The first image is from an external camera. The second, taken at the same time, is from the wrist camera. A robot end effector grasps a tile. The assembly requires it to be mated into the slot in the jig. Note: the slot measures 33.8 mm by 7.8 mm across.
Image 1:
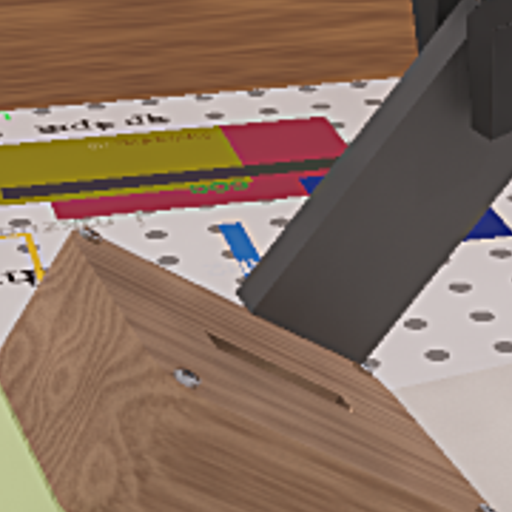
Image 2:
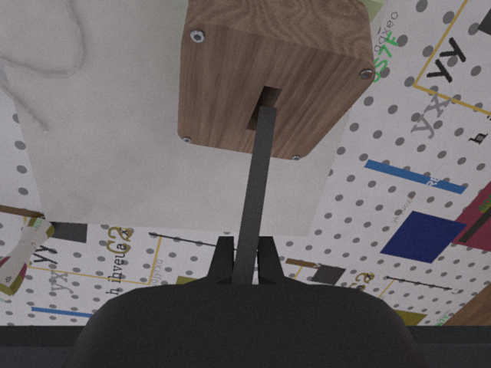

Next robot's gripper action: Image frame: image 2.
Swing the tile's back end 5° to the right and 2° nearer to the camera, pivoting on its leading end. Turn it 13° clockwise, as seen from its back end. Move the tile 2.2 mm to the left. Then slide it straight in.
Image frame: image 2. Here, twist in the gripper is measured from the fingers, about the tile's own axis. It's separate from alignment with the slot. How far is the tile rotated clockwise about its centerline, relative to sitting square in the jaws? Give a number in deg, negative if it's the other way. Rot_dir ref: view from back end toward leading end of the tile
0
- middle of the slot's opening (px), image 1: [280, 372]
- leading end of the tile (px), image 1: [299, 330]
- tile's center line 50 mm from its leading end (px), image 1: [461, 126]
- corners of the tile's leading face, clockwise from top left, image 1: [233, 292], [344, 345], [361, 366], [250, 313]
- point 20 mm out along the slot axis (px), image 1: [335, 285]
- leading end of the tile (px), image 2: [266, 127]
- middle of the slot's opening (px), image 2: [262, 111]
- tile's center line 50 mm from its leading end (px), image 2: [249, 236]
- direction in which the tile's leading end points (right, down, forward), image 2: [0.15, -0.93, 0.33]
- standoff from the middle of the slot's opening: 8.5 mm
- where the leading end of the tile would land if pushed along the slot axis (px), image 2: [267, 112]
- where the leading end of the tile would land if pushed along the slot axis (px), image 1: [276, 366]
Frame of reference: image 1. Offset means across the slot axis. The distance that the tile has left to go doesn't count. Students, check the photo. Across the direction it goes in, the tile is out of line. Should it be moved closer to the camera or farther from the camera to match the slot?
Closer
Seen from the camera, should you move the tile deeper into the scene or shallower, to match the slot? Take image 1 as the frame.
Shallower
